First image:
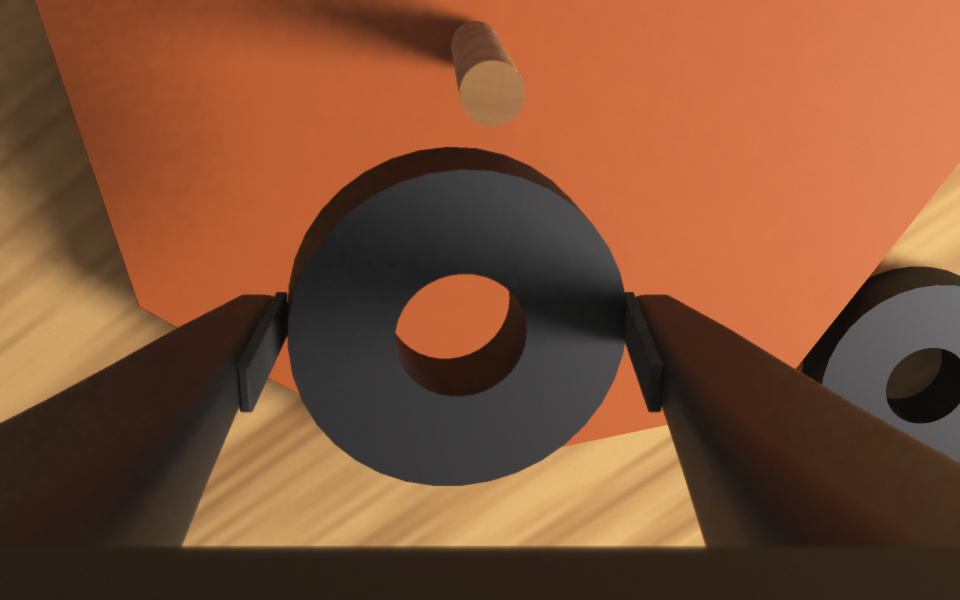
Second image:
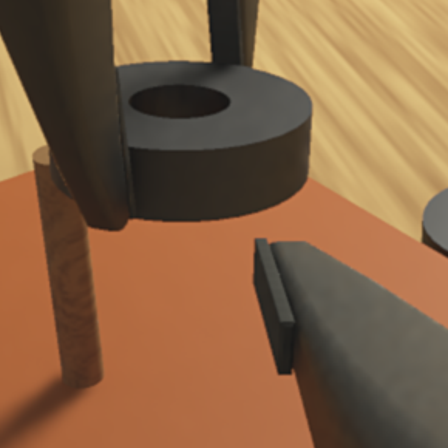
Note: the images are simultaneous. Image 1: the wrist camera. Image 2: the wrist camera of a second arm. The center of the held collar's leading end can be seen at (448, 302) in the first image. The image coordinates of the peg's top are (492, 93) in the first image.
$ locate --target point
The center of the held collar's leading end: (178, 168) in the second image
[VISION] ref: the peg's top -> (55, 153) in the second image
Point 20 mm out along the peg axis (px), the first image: (501, 121)
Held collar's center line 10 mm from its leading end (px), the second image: (179, 114)

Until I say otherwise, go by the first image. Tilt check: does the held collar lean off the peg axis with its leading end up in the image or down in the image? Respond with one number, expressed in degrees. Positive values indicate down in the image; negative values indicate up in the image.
-1

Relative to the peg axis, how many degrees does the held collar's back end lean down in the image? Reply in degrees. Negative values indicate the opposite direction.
1
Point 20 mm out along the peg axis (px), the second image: (43, 55)

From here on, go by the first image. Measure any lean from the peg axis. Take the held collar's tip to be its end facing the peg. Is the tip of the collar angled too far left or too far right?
Too far left

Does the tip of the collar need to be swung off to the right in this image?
Yes.
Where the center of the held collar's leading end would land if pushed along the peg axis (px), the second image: (180, 191)
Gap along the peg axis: 4.4 mm
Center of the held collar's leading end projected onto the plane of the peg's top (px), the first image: (448, 291)
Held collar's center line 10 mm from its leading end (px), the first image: (458, 329)

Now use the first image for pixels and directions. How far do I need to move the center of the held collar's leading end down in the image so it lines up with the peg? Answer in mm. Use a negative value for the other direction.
-28.6

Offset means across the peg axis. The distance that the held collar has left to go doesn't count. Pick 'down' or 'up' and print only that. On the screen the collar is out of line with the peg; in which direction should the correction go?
up

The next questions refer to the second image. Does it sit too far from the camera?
No.

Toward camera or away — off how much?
19.3 mm toward the camera.
